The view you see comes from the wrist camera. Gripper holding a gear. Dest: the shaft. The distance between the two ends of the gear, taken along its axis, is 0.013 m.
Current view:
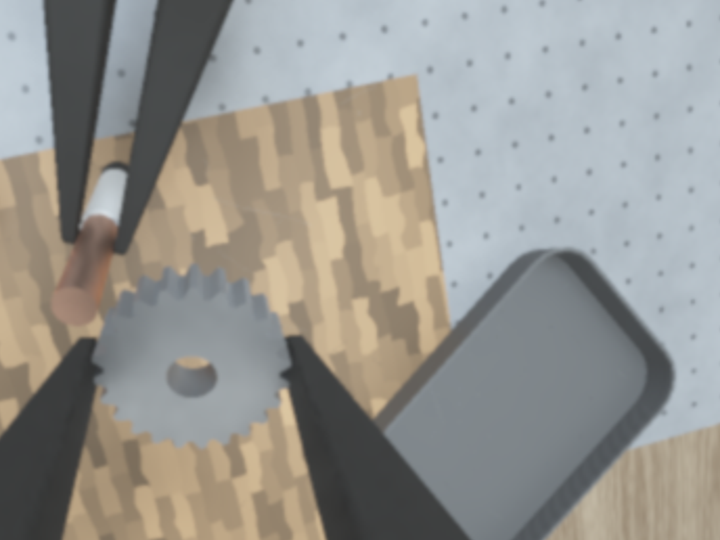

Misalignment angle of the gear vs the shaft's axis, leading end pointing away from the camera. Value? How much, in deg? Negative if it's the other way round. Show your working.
If it were straight, the gear would be seen about 37° from end-on
It's seen about 33° from end-on
Its rear end leans 37 - 33 = 4° closer to the camera, so its leading end points farther from the camera
So: +4
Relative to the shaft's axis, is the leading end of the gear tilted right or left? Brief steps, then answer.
Leading end at [192, 349]
10 mm back along its center line: [192, 371]
If it were straight, that would be at [193, 373]
The difference has a component of 1.6 px left
At about 3.99 px/mm, that's 1.6 / 3.99 = 0.4 mm
Its rear end leans asin(0.4 / 10) = 2° that way, so its leading end points right
So: Right
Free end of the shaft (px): [74, 307]
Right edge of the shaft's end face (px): [97, 311]
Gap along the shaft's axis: 8.5 mm
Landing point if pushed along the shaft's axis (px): [192, 330]
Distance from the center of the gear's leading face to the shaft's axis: 32.4 mm
